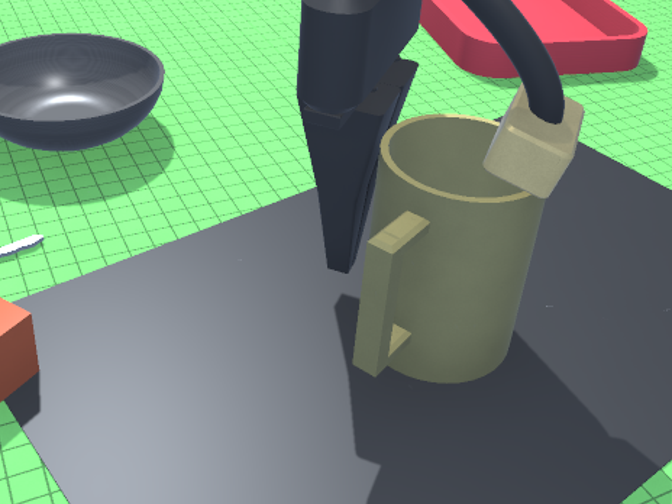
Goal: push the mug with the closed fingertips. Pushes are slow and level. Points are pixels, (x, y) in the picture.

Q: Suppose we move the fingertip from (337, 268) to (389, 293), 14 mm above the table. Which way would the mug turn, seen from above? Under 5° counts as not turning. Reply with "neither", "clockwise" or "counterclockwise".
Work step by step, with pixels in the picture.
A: In the picture, it goes mostly right.
The center of mass is at (439, 263). Projected to the push's height, it's at (431, 313).
The push's line passes through the center of mass.
Pushing right, through the center of mass, slides it with almost no turn.
Answer: neither
